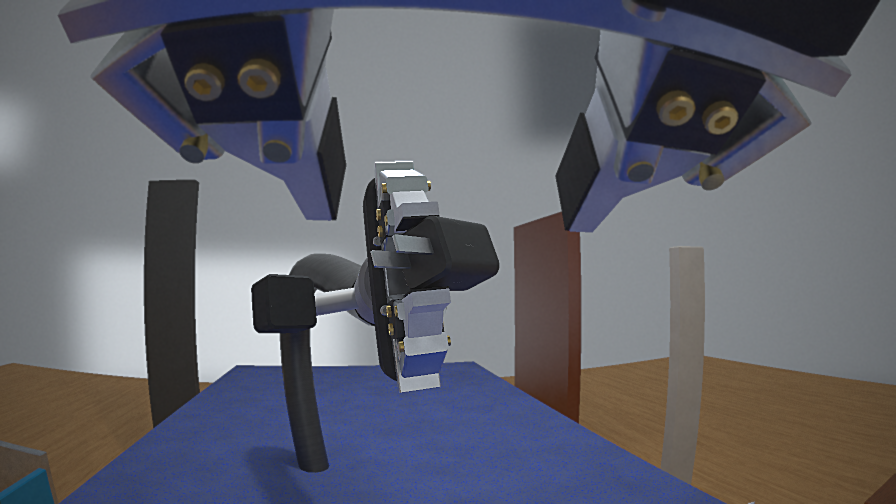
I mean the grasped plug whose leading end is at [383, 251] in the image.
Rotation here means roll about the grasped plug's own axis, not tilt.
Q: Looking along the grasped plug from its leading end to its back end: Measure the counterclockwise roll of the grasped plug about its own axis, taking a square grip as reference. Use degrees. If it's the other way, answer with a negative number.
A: 13
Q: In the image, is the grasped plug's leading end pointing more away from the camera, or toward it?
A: Toward
